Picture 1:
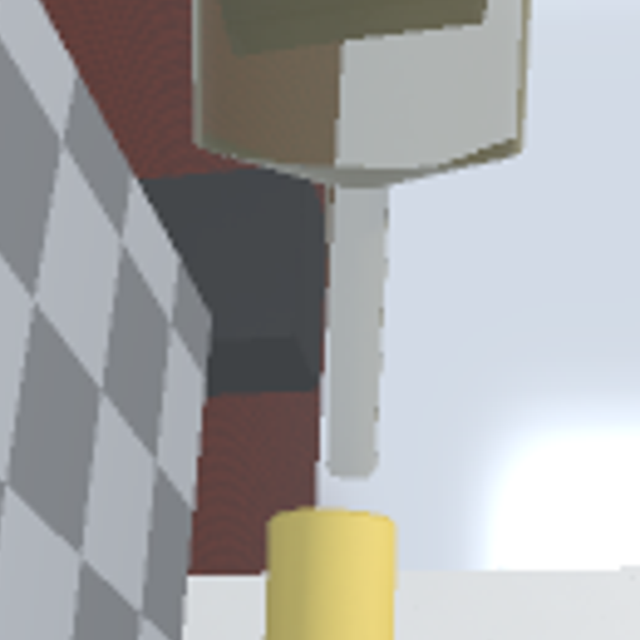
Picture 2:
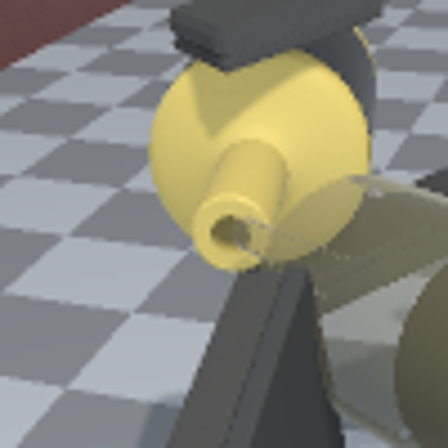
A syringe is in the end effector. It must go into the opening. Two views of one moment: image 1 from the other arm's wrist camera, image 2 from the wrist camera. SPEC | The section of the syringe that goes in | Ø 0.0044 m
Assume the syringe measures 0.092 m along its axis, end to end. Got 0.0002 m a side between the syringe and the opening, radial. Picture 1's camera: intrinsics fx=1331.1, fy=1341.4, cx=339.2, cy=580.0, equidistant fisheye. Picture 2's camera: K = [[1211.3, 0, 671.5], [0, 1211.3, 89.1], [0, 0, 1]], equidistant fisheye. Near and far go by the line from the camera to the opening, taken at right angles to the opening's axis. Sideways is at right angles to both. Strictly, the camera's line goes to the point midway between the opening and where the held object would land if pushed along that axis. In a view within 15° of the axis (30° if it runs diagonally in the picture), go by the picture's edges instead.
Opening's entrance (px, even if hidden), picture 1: (333, 518)
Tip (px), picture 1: (351, 469)
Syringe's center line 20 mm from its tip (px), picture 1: (357, 198)
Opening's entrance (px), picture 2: (230, 235)
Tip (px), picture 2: (245, 232)
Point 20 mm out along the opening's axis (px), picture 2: (205, 309)
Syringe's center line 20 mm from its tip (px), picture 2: (335, 277)
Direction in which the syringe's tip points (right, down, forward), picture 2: [-0.72, -0.13, 0.68]
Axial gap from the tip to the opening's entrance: 3.2 mm
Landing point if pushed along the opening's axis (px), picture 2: (248, 221)
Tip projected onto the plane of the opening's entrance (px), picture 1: (349, 513)
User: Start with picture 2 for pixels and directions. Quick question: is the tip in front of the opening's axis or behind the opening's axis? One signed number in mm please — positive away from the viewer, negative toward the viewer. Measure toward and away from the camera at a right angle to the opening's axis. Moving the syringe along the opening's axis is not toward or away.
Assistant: -2.3
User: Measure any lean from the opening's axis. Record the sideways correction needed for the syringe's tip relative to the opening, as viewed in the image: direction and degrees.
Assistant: Right, 29°
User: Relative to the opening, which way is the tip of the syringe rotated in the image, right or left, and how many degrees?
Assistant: Left, 29 degrees
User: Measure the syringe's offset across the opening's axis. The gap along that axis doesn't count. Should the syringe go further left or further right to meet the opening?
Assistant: left
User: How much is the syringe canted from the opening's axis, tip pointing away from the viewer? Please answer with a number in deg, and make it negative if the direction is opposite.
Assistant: 19
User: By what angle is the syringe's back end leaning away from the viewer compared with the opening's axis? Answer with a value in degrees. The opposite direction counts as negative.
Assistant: -19
